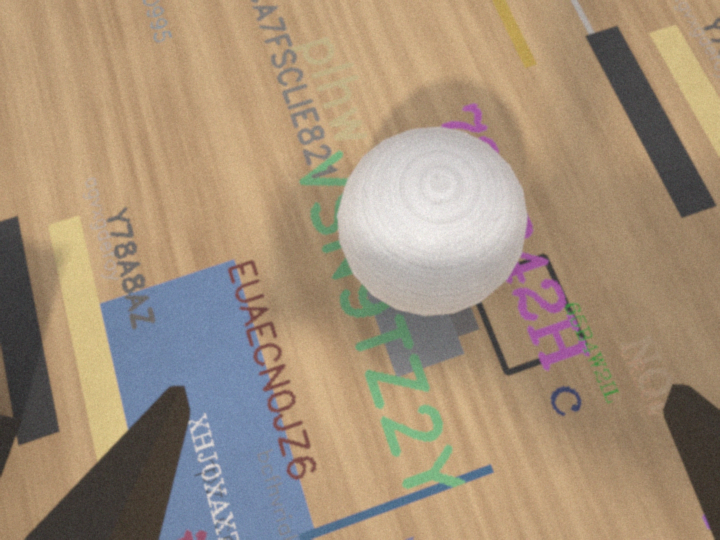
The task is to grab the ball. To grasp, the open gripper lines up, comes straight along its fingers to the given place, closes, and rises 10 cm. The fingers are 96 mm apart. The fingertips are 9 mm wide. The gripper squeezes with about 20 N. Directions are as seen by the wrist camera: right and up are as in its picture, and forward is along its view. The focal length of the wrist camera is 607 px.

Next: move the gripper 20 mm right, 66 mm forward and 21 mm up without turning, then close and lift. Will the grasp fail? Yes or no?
Yes

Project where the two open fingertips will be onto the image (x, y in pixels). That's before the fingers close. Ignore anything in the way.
(313, 285) and (625, 283)
